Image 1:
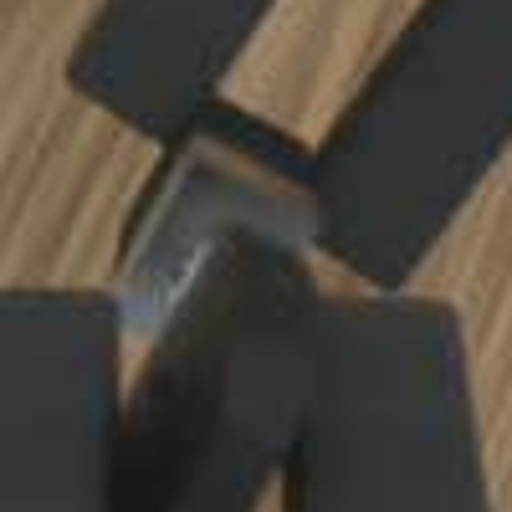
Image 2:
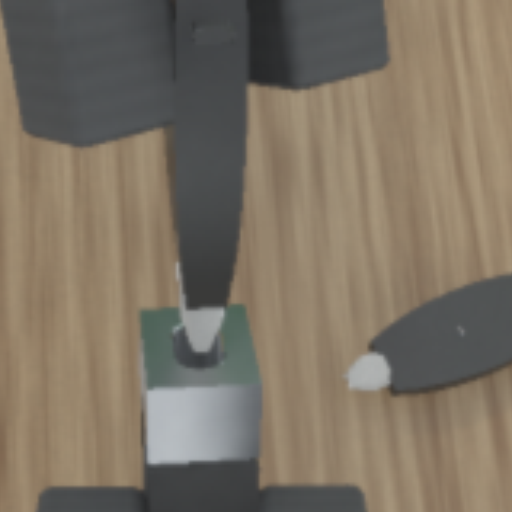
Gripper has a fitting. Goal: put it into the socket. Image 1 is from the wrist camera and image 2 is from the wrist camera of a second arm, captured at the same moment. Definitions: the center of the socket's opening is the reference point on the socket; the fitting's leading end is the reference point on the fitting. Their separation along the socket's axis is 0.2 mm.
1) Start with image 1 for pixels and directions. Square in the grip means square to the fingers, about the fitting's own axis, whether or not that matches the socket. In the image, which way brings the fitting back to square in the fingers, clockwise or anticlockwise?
anticlockwise
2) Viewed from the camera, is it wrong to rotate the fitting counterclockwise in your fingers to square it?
No
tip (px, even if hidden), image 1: [210, 269]
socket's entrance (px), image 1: [213, 270]
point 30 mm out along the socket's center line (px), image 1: [210, 434]
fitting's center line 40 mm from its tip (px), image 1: [205, 510]
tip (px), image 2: [200, 343]
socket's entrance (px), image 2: [198, 345]
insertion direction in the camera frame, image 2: [0.00, 0.85, 0.52]
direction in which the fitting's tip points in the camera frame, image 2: [0.00, 0.86, 0.52]
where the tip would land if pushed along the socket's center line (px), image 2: [200, 345]
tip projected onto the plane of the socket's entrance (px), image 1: [210, 269]
